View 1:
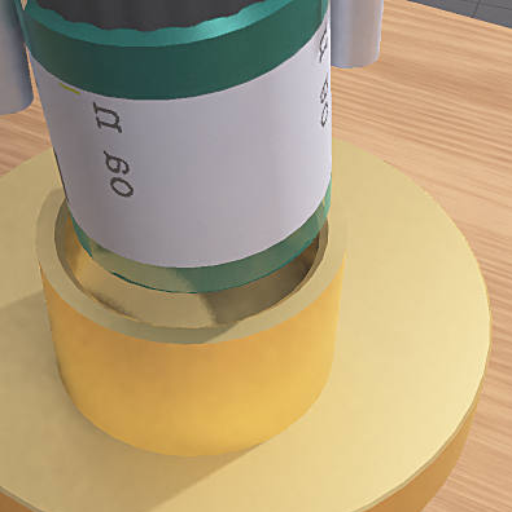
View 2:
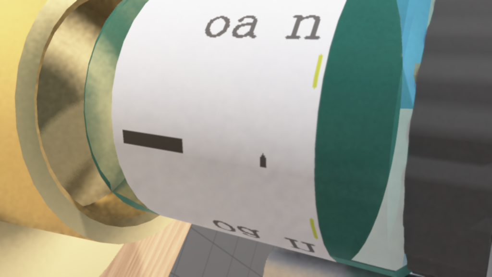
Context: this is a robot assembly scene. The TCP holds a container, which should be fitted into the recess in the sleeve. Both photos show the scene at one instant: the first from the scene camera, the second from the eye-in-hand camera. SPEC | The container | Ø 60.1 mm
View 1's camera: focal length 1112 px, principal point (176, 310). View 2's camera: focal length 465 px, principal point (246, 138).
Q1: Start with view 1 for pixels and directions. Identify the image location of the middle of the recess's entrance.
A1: (190, 224)
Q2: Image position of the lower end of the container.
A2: (201, 201)
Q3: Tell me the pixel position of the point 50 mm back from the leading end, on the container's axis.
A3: (176, 20)
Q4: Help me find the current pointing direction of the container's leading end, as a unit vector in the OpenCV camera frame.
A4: [0.11, 0.64, 0.76]
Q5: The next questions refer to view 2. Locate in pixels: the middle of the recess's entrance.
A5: (140, 107)
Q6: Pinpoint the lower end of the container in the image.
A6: (167, 99)
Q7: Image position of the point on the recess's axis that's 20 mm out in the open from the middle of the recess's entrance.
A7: (199, 108)
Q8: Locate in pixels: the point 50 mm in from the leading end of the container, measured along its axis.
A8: (348, 118)
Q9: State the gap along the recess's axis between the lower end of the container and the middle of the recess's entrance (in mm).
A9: 8.6 mm
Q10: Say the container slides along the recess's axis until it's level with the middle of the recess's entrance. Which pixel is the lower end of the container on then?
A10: (144, 99)
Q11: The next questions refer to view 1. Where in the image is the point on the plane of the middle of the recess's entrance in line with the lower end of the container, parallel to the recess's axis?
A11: (201, 227)
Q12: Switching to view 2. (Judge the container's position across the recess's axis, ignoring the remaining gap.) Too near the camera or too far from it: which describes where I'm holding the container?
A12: Too far from it.
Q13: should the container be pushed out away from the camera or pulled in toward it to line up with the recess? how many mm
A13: pulled in toward the camera, 1.5 mm
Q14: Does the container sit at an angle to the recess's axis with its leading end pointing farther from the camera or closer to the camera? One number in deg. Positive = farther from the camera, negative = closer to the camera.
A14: 0
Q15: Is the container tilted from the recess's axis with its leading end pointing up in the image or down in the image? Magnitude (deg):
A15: up, 5 degrees
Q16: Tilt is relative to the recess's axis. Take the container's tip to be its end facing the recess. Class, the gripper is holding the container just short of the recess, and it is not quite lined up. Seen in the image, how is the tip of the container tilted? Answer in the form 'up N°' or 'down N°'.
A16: up 5°
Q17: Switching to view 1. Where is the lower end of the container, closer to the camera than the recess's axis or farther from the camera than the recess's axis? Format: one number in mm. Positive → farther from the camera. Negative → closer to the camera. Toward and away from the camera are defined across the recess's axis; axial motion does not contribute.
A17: -1.1
